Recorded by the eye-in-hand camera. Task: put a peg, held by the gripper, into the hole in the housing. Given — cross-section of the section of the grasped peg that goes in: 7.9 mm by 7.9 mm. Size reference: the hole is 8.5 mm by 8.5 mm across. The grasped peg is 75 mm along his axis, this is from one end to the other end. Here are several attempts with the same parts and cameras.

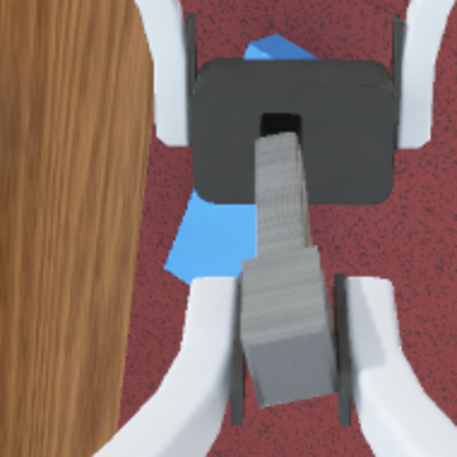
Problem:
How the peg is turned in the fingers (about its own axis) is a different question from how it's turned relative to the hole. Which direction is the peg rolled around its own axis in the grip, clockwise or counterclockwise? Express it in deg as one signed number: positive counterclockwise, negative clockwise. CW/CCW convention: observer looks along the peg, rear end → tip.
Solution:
+12
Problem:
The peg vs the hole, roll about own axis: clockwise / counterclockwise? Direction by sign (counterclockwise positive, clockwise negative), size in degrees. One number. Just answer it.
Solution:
+12
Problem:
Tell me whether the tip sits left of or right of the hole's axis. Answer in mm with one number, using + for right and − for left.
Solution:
0
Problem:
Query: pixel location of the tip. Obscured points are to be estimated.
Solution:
[279, 153]

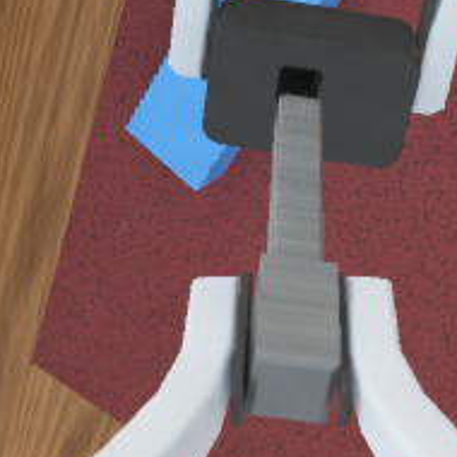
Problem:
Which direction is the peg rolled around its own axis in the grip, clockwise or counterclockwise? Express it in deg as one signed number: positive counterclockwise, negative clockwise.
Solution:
-9
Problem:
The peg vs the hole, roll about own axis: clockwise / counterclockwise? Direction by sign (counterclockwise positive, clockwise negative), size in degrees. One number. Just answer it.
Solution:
0
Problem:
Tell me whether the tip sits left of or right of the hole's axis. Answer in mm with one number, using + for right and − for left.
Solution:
0
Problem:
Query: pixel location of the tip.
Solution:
[297, 115]

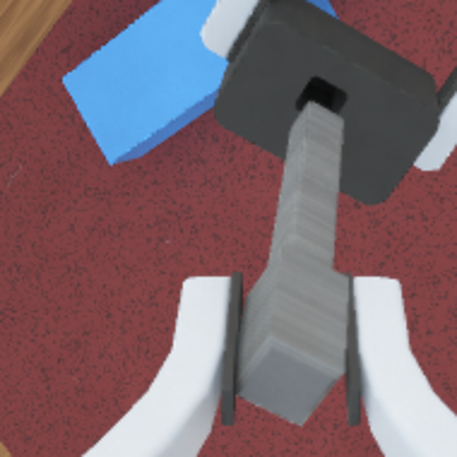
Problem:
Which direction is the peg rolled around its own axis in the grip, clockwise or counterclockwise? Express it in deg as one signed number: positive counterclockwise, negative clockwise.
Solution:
-30
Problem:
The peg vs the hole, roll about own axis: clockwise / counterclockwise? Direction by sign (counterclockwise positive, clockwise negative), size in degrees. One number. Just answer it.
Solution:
0
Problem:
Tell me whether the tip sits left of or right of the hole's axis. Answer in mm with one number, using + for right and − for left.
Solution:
0
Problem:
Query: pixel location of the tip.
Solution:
[317, 126]

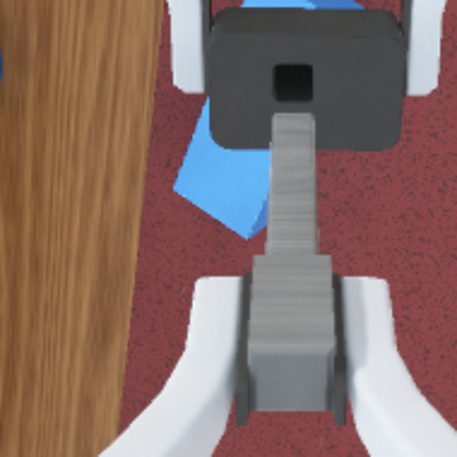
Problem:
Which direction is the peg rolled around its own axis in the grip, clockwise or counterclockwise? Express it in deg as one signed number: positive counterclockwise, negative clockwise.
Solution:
0
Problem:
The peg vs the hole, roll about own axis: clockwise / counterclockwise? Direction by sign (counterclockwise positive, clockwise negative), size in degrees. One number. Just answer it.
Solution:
0
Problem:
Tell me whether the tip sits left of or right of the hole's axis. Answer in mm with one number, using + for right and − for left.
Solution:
0
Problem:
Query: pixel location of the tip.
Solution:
[293, 132]
